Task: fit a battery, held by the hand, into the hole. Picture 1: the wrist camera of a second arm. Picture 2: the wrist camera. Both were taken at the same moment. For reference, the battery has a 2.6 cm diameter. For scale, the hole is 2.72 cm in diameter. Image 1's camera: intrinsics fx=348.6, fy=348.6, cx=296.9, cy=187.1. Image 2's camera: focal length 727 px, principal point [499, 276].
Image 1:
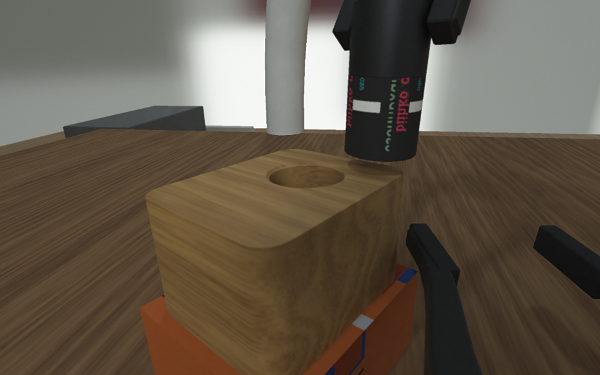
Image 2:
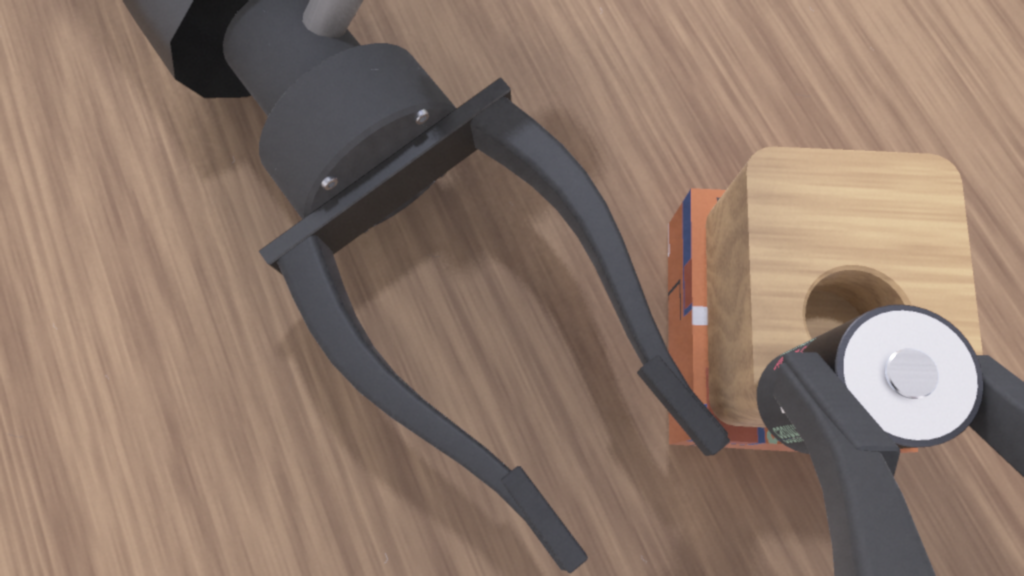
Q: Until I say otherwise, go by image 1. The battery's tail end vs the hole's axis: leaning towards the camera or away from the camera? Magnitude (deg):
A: 1 degree towards
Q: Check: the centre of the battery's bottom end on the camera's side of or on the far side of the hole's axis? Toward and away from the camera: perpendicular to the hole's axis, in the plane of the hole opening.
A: Far side
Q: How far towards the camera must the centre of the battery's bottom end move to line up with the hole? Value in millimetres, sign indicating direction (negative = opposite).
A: 10.1
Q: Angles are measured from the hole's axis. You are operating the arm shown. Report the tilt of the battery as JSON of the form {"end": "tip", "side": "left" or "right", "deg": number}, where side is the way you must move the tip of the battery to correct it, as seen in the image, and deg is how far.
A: {"end": "tip", "side": "right", "deg": 2}
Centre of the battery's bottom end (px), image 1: [379, 152]
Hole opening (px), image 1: [306, 173]
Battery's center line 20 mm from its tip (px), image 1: [384, 97]
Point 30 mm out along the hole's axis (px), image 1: [305, 87]
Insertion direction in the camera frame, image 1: [0.03, 0.94, 0.35]
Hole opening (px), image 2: [859, 318]
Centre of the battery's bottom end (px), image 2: [809, 400]
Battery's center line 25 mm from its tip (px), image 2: [851, 389]
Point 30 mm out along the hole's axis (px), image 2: [921, 290]
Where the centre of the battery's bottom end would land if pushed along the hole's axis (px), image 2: [800, 402]
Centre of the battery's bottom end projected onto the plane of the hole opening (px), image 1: [378, 166]
